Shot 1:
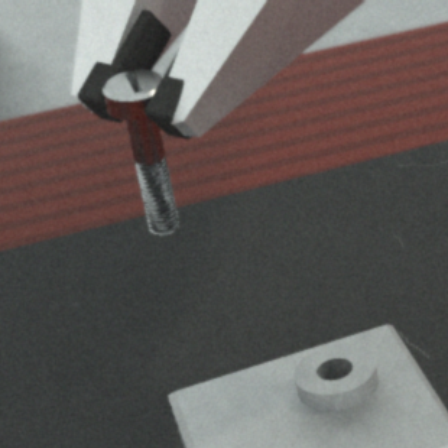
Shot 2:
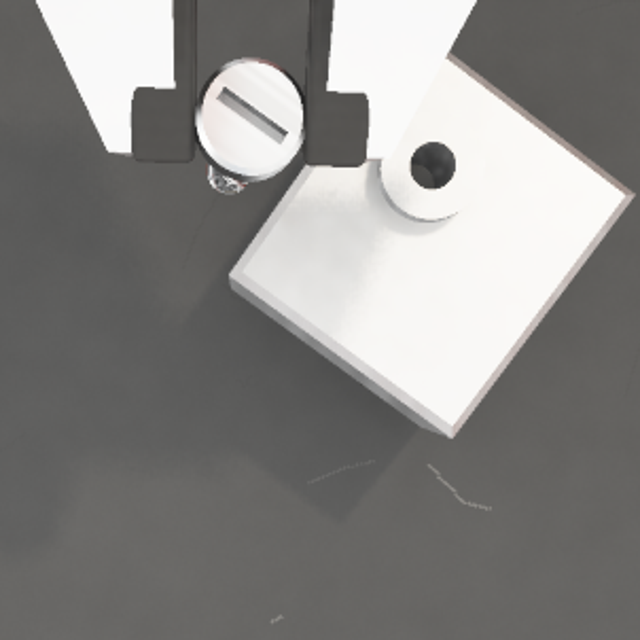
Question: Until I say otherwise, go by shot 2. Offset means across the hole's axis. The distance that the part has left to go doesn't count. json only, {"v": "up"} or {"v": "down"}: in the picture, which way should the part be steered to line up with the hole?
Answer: {"v": "up"}

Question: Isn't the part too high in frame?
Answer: No

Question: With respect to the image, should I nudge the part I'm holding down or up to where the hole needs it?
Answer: up

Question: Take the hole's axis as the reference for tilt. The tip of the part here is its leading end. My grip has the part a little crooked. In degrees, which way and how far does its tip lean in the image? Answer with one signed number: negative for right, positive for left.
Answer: 5°

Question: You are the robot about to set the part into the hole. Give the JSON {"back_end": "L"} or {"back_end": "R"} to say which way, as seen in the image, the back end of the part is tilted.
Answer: {"back_end": "R"}

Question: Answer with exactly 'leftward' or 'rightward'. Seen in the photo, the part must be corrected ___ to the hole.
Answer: rightward
